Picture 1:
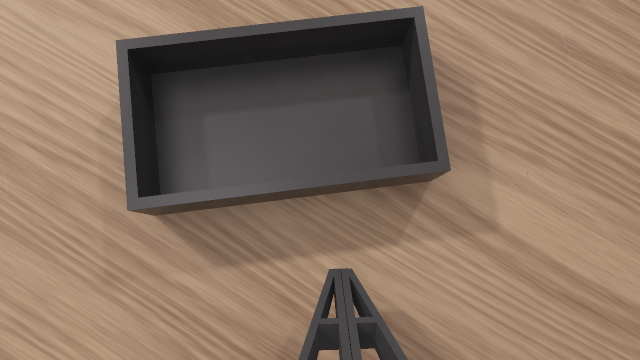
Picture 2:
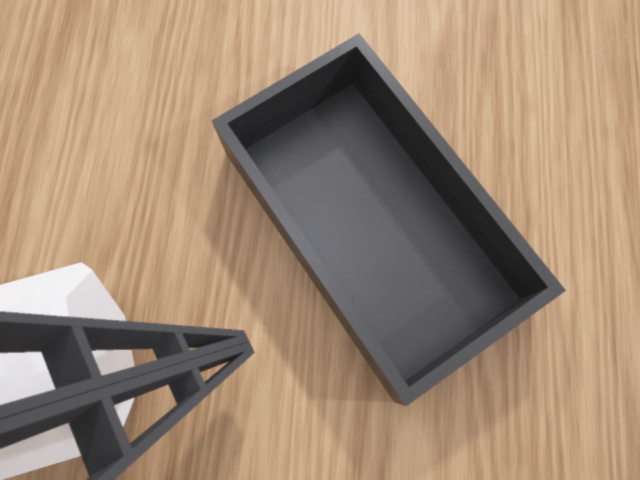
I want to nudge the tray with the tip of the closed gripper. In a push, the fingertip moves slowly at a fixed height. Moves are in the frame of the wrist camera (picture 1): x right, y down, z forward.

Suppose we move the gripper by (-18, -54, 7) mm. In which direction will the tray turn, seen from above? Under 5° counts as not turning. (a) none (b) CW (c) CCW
a

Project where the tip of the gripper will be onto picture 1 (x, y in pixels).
(290, 127)

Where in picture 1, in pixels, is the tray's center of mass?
(283, 118)

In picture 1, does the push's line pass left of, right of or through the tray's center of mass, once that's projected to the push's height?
Through it
